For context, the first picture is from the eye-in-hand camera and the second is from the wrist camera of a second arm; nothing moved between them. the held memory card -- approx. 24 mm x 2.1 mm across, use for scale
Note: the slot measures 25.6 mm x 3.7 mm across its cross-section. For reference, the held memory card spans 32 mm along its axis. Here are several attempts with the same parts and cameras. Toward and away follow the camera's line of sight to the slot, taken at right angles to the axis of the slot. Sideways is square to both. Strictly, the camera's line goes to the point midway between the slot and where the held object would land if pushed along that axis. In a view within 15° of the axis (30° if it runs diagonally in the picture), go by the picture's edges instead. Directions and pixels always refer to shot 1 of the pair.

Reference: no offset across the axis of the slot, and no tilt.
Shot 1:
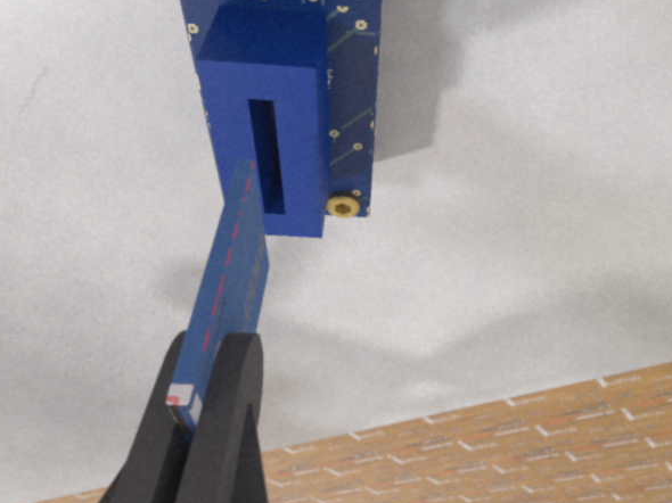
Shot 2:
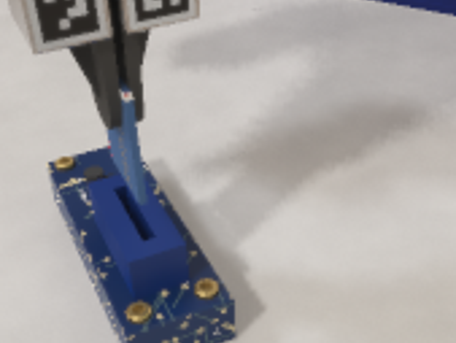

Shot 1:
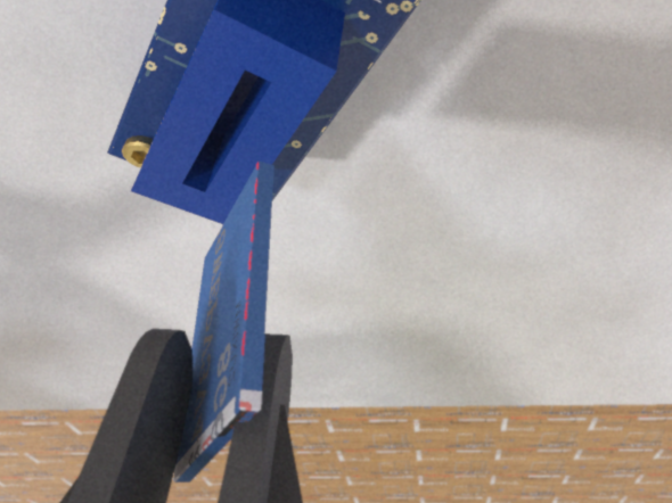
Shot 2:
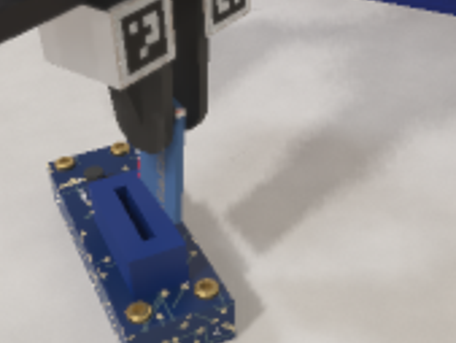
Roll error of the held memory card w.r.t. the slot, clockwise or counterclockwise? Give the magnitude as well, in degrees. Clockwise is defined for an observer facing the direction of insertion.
Counterclockwise, 2.6 degrees

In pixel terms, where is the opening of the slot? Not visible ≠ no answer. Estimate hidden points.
(223, 137)

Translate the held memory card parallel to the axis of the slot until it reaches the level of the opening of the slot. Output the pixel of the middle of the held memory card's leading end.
(246, 179)

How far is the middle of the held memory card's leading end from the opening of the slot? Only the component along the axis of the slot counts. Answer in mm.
6.8 mm

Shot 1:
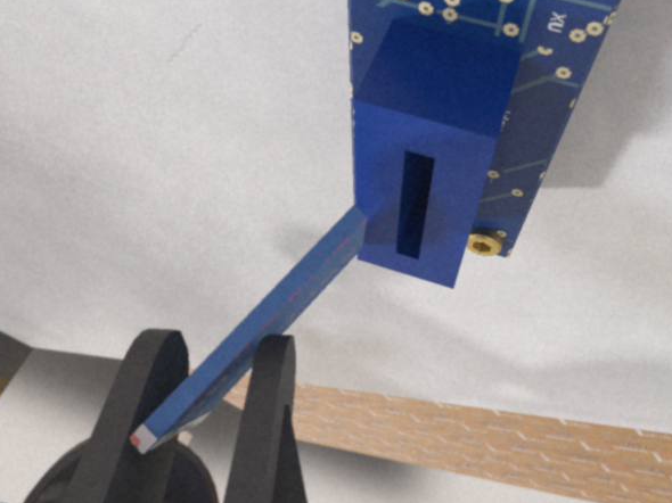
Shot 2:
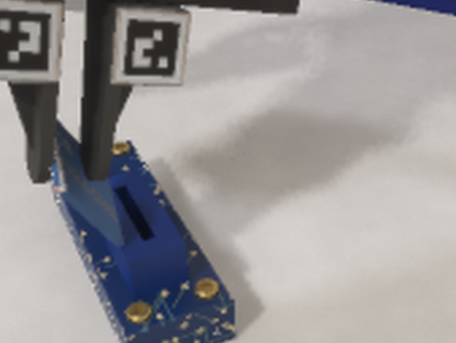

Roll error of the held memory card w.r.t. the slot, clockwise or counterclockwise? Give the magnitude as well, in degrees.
Clockwise, 11.8 degrees

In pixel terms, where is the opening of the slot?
(412, 212)

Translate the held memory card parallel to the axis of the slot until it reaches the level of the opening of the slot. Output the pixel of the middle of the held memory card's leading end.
(369, 204)

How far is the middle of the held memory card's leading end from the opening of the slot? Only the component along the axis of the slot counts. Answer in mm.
4.0 mm

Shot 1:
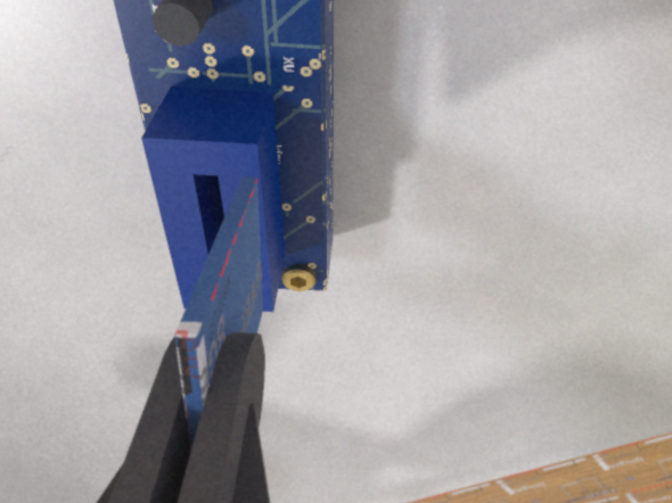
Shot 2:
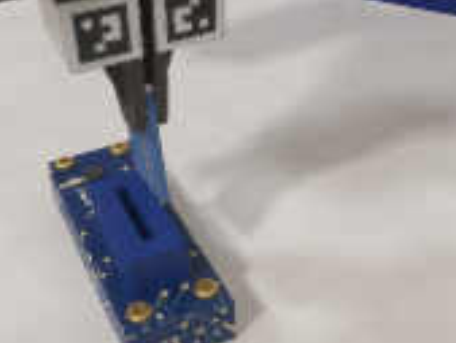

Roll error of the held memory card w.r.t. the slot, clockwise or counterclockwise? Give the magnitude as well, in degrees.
0.0 degrees

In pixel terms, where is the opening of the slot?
(216, 236)

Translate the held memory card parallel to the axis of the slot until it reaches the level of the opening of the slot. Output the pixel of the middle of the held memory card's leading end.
(259, 224)

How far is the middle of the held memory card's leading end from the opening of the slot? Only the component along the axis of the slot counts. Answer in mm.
4.8 mm
